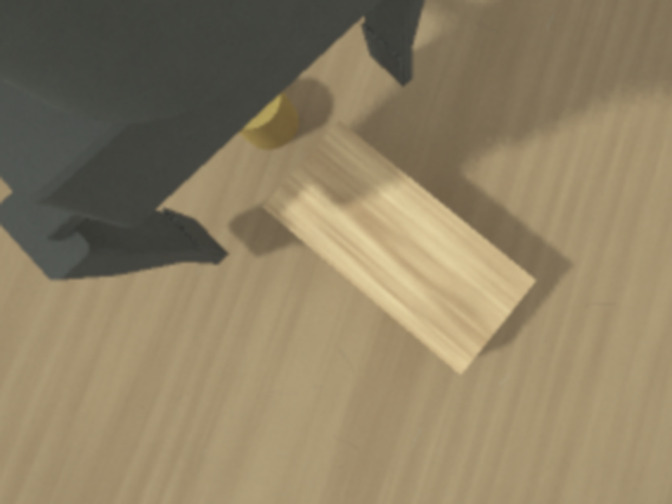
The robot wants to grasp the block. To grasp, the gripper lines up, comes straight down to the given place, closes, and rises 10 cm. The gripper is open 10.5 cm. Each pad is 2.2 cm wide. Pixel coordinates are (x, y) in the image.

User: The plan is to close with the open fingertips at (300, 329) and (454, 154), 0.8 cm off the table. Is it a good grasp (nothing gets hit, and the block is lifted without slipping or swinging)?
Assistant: Yes
